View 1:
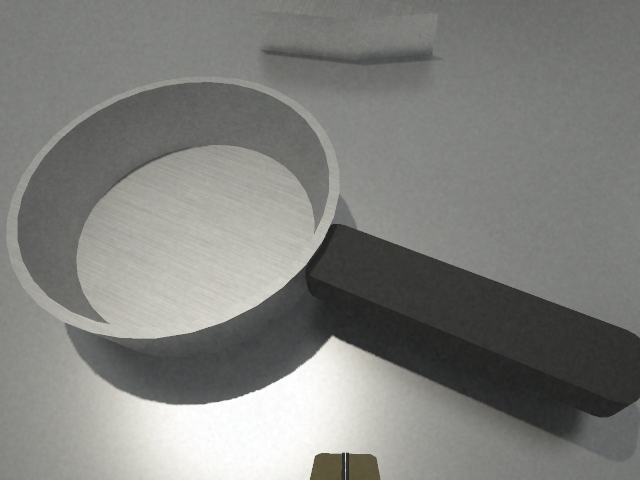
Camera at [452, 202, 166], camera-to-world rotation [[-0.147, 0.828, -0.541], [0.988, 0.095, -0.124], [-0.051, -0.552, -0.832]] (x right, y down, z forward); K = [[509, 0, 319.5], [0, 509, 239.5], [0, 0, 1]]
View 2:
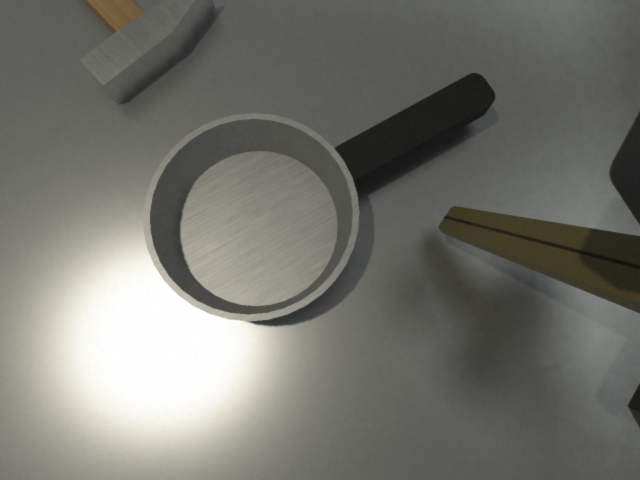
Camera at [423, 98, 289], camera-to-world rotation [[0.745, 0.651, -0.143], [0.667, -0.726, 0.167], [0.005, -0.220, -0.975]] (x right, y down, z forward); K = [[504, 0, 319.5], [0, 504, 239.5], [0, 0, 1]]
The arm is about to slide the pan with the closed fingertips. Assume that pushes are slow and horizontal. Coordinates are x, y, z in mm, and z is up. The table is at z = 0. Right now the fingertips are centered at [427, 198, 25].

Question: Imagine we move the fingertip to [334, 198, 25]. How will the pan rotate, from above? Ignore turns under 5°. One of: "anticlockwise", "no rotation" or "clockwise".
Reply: anticlockwise

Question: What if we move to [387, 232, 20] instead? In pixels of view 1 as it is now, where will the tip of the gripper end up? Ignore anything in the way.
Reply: [472, 338]

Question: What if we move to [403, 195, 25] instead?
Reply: [346, 368]

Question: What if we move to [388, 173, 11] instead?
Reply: [285, 330]

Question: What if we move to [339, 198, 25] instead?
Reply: [375, 193]

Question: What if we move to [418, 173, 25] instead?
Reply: [258, 410]
